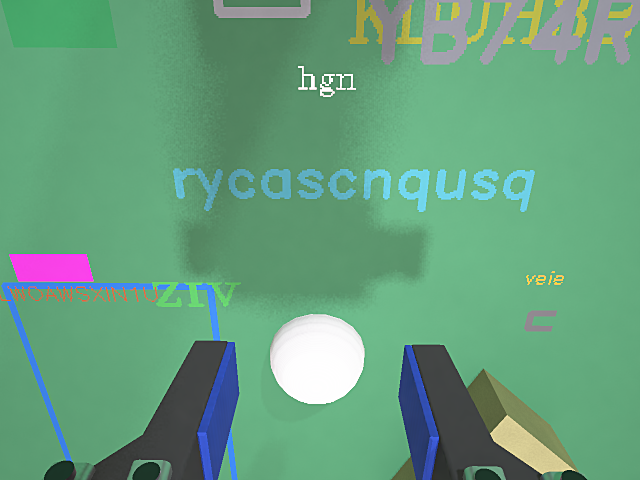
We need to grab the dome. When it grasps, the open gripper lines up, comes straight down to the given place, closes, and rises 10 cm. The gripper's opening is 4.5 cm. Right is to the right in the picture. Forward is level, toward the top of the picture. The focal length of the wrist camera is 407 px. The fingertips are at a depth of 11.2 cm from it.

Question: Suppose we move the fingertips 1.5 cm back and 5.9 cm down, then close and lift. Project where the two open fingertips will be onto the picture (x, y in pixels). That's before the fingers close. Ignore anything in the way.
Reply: (268, 299) and (374, 301)

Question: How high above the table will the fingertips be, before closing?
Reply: 1.1 cm

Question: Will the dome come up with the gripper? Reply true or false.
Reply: false
